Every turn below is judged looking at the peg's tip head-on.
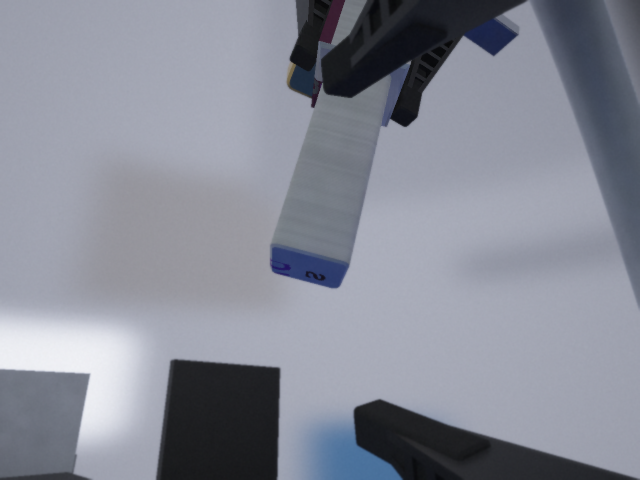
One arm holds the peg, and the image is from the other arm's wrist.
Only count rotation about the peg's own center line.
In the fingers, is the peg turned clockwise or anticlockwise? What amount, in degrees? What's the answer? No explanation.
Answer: anticlockwise, 19.5°
